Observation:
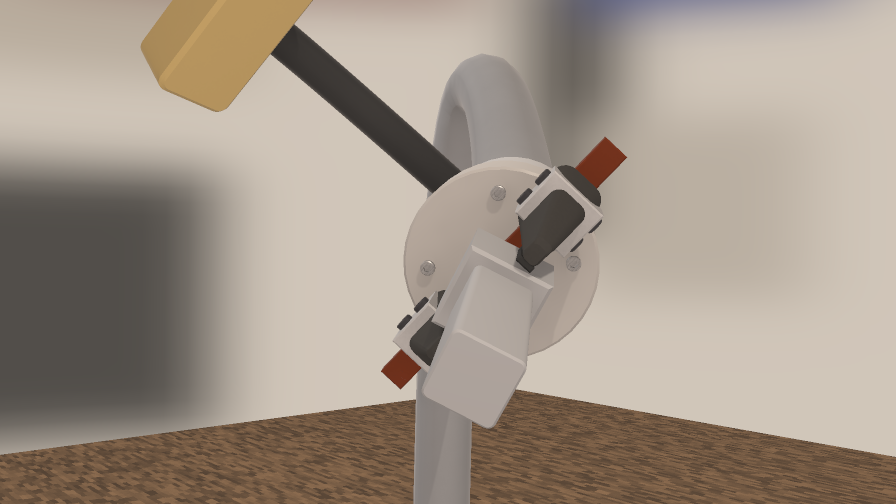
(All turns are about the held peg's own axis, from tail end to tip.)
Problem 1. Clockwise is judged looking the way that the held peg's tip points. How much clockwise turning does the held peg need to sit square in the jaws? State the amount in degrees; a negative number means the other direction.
-16
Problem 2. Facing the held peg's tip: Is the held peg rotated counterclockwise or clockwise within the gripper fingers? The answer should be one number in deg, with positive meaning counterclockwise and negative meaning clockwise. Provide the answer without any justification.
+16
